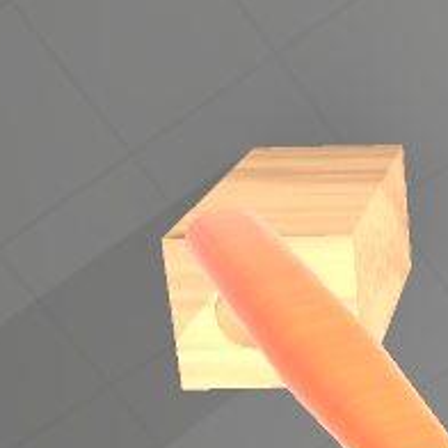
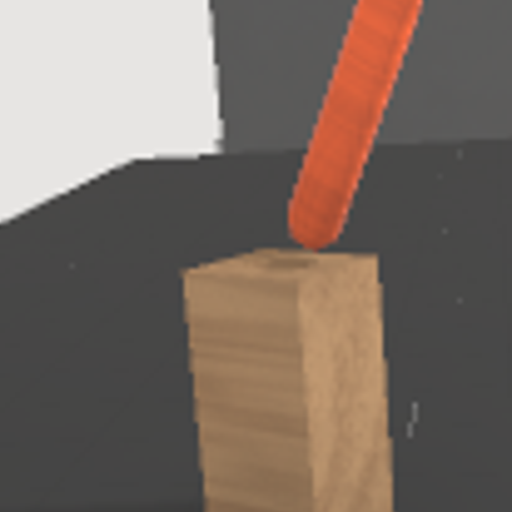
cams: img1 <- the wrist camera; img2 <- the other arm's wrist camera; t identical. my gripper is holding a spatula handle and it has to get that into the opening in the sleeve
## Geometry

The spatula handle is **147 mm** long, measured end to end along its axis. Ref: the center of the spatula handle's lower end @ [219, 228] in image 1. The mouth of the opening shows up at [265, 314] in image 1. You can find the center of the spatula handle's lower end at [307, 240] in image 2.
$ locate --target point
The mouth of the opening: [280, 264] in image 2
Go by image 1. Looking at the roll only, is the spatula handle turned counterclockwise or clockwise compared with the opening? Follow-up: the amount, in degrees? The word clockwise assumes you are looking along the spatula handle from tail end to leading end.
1° clockwise
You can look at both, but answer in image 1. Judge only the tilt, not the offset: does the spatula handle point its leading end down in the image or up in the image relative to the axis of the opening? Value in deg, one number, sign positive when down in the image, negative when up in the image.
-1
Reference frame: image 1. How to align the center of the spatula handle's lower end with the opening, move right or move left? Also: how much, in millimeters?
5.4 mm right
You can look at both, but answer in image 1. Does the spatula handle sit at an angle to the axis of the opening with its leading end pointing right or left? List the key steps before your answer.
Leading end at [219, 228]
50 mm back along its center line: [321, 349]
If it were straight, that would be at [101, 360]
The difference has a component of 203.7 px right
At about 8.3 px/mm, that's 203.7 / 8.3 = 24.5 mm
Its tail end leans asin(24.5 / 50) = 29° that way, so its leading end points left
So: left
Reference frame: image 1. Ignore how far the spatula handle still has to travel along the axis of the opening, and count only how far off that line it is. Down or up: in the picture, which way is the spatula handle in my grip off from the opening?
up
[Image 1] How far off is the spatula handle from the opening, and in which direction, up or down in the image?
15.1 mm up
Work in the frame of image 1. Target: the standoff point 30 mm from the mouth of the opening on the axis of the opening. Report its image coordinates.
[212, 395]
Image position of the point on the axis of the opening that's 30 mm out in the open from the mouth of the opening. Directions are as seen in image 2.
[267, 115]
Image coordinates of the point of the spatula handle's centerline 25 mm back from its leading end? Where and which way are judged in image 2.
[342, 138]
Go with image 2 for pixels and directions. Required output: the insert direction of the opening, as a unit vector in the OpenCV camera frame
[0.06, 0.96, 0.26]
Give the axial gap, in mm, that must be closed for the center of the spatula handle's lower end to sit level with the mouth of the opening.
2.0 mm
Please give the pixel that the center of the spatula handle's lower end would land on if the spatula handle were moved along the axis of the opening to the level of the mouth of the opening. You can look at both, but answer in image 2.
[307, 249]
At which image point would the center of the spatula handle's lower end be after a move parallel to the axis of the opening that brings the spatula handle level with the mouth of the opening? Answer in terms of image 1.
[222, 224]
